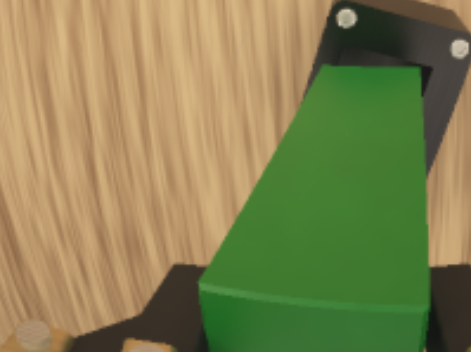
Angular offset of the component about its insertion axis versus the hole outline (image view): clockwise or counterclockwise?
counterclockwise

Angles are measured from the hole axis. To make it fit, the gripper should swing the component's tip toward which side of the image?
Left

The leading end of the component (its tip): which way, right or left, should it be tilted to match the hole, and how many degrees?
Left, 4.7°

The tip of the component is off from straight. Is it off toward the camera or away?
away

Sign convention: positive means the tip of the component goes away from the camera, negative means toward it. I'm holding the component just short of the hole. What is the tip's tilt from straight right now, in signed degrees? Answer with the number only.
1.9

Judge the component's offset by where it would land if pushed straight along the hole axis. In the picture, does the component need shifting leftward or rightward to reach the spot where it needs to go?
It needs shifting rightward.

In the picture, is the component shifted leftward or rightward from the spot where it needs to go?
It's shifted leftward.
